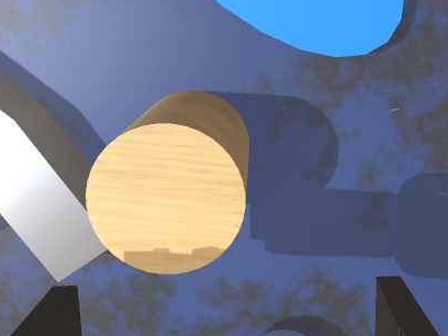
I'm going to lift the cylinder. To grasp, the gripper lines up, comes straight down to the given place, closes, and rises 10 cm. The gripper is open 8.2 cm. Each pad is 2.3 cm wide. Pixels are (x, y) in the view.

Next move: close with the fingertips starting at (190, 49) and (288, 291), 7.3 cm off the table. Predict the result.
The fingers miss it, and close on air.
